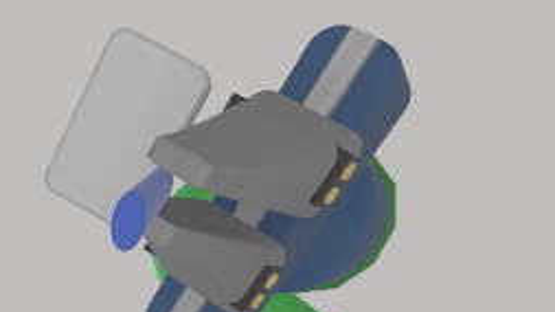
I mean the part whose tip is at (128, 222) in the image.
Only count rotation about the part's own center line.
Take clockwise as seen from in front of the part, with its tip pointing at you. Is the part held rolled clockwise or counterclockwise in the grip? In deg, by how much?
counterclockwise, 20°

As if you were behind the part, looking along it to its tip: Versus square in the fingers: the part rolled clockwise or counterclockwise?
clockwise
